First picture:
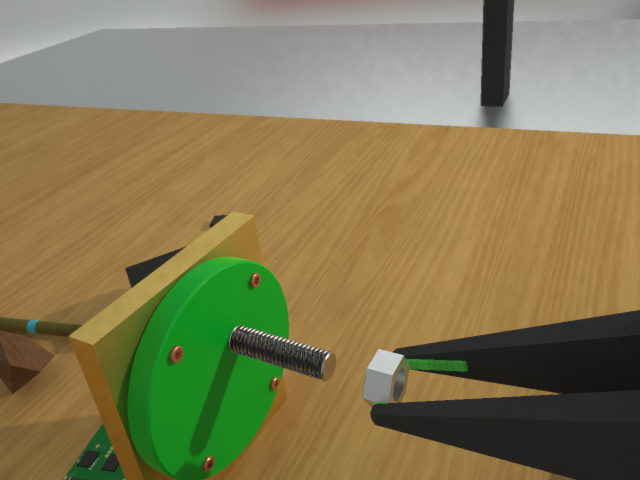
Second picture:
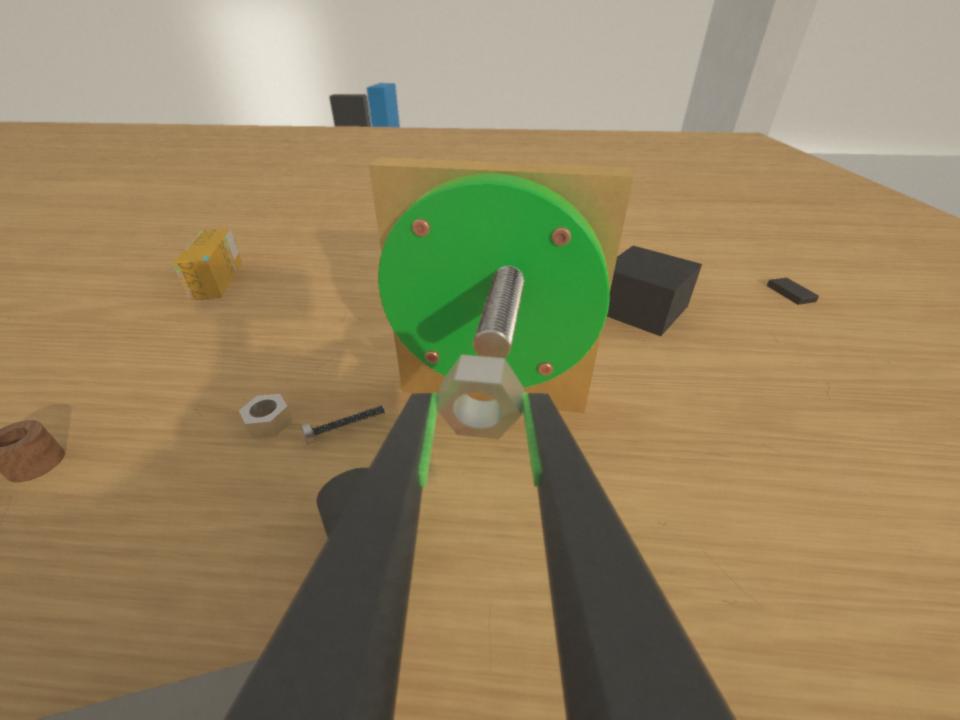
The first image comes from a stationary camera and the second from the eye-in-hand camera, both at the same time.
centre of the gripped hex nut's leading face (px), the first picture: (373, 377)
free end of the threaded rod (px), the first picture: (329, 366)
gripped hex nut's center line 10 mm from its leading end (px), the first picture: (398, 384)
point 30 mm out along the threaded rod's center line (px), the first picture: (401, 388)
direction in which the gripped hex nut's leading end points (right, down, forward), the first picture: [-0.88, -0.15, 0.44]
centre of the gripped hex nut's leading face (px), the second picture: (482, 384)
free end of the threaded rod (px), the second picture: (491, 346)
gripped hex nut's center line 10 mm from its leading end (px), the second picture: (477, 410)
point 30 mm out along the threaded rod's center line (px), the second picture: (473, 416)
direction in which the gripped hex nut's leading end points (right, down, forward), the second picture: [0.14, -0.60, 0.79]
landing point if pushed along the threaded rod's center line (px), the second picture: (493, 344)
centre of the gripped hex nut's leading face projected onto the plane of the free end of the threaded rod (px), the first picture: (330, 364)
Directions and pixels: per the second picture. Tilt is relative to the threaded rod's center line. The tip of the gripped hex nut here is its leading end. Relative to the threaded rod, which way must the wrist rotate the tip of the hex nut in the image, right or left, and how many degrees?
Right, 2 degrees
